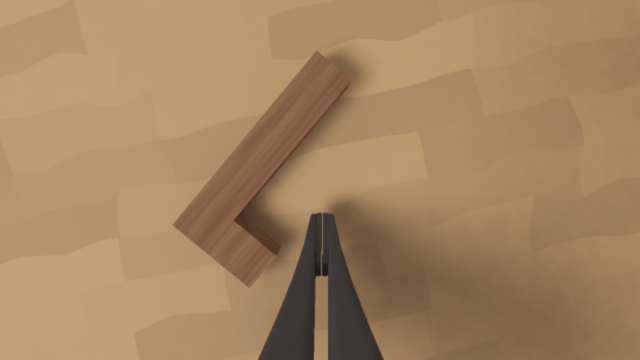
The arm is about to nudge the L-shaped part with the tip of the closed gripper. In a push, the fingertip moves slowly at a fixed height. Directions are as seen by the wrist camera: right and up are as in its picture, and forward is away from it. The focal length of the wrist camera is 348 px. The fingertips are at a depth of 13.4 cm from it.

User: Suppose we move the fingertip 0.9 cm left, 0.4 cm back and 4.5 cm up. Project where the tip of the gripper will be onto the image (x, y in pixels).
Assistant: (297, 102)

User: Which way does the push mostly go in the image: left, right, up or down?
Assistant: up

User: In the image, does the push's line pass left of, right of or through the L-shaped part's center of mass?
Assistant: Right of it

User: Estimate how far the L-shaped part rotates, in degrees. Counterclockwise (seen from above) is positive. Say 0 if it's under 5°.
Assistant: 16
